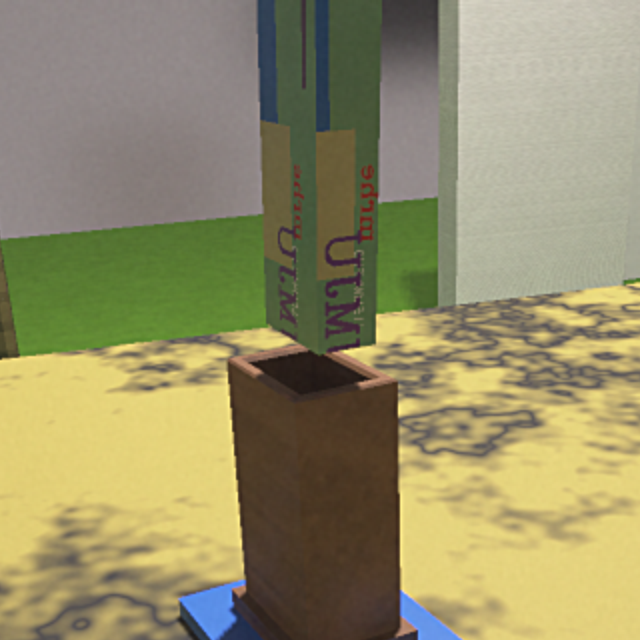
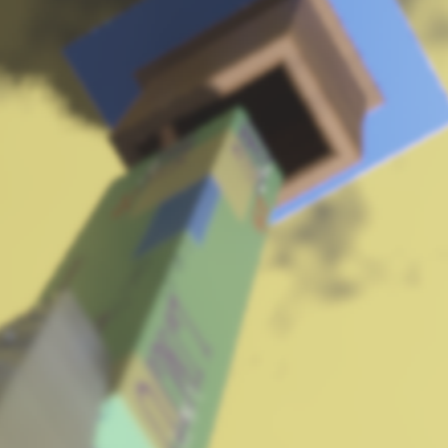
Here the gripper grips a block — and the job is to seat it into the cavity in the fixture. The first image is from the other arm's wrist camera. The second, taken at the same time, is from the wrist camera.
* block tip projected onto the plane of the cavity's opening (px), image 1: [320, 375]
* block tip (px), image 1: [319, 334]
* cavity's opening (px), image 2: [233, 150]
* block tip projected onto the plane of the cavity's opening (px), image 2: [201, 168]
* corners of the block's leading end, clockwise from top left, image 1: [265, 324], [320, 316], [375, 345], [317, 355]
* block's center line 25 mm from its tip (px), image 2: [168, 241]
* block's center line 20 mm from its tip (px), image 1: [318, 199]
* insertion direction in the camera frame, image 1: [0.05, 0.91, 0.41]

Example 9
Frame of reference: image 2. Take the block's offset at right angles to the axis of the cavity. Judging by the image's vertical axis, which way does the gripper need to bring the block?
Up
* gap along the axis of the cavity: 6.5 mm
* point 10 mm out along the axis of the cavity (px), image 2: [226, 168]

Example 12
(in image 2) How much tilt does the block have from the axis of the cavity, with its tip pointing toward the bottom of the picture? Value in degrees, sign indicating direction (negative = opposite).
-2

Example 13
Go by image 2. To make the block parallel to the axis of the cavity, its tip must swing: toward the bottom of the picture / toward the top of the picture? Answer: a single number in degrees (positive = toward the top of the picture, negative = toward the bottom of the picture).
-2
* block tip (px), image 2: [196, 179]
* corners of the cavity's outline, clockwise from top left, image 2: [133, 147], [281, 61], [334, 153], [188, 236]
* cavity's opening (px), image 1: [308, 367]
